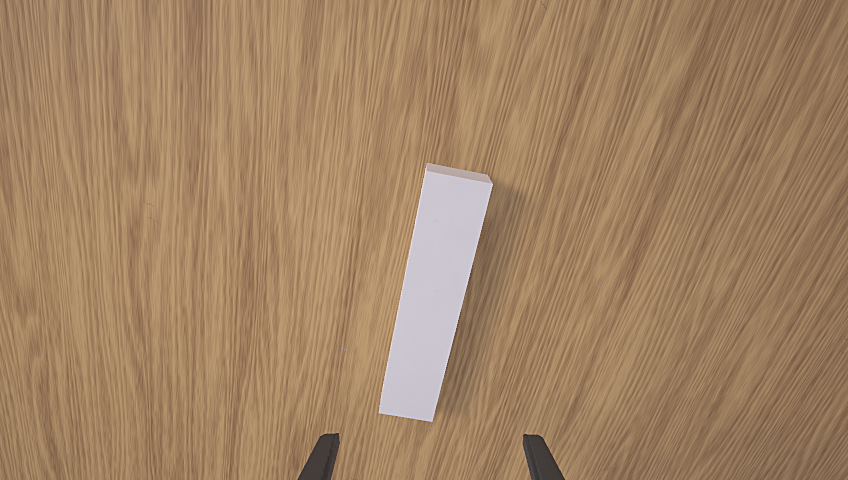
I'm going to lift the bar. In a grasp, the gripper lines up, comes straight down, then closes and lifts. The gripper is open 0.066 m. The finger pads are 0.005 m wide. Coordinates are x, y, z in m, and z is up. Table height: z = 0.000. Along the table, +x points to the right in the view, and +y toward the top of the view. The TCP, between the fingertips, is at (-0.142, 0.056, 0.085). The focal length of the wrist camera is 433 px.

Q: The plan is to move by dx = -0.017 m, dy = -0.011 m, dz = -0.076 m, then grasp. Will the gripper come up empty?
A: No

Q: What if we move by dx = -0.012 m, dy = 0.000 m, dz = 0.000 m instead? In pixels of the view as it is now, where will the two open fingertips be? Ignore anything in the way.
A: (306, 437) and (489, 438)

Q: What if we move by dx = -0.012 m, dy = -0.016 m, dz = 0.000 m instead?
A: (311, 470) and (488, 471)
